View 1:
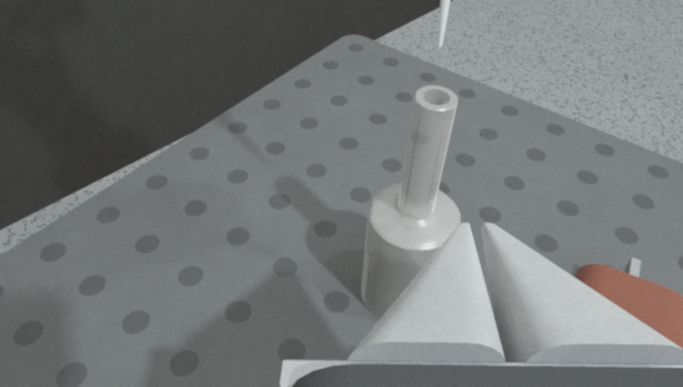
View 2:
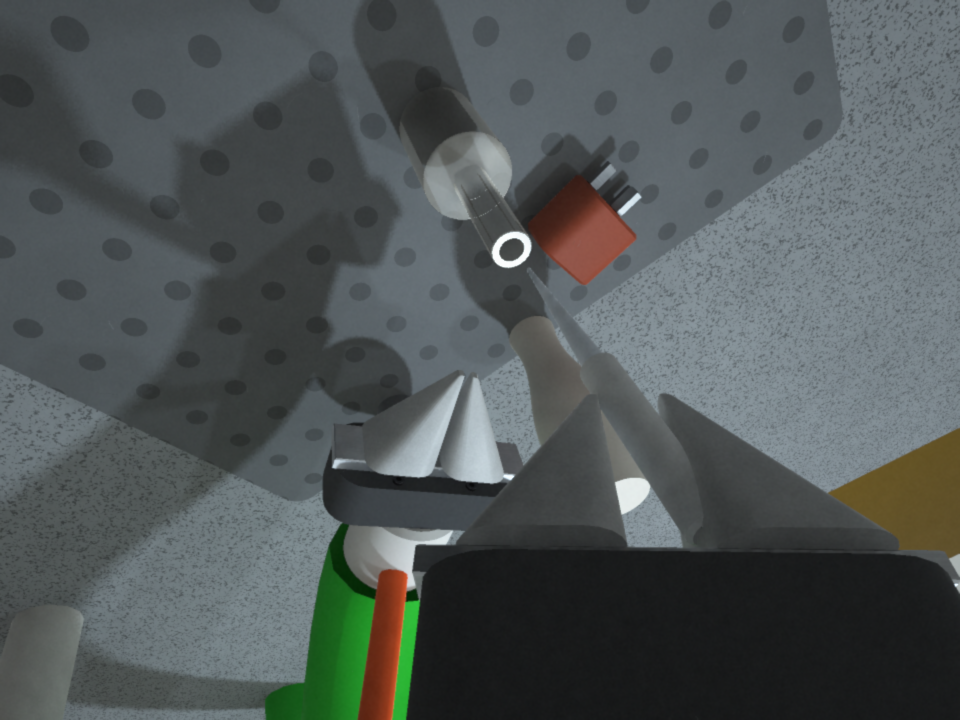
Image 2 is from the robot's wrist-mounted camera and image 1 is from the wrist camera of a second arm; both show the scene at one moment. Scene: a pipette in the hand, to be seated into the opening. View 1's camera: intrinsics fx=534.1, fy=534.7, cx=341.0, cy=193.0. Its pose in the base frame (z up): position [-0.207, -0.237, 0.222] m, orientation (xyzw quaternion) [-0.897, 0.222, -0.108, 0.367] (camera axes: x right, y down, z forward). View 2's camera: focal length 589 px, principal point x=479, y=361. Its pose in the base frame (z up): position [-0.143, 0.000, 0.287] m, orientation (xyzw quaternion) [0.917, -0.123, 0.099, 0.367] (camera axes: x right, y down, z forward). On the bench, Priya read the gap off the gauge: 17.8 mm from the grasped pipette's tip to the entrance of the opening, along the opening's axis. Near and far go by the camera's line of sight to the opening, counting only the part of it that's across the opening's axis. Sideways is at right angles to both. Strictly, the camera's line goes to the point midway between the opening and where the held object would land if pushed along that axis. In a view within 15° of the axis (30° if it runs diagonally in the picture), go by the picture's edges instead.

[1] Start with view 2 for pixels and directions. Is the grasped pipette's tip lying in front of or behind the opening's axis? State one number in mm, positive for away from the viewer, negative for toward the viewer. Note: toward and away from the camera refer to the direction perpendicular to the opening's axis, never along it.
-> -3.0
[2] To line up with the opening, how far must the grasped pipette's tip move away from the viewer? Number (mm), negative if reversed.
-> 3.0
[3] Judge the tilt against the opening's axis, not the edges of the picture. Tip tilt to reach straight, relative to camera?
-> 4° toward the camera.
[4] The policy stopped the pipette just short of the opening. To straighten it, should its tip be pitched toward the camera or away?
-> Its tip should be pitched toward the camera.
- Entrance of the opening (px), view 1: x=436, y=97
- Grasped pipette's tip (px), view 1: x=439, y=45
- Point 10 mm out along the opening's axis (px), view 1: x=441, y=71
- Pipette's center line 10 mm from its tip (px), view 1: x=443, y=15
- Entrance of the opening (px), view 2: x=511, y=250
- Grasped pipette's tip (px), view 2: x=528, y=269
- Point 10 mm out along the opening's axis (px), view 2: x=520, y=265
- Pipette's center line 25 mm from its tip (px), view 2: x=556, y=308
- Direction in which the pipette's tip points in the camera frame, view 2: [-0.26, -0.59, 0.77]
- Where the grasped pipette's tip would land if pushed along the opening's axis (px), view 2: x=511, y=241
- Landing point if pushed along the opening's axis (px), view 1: x=431, y=91
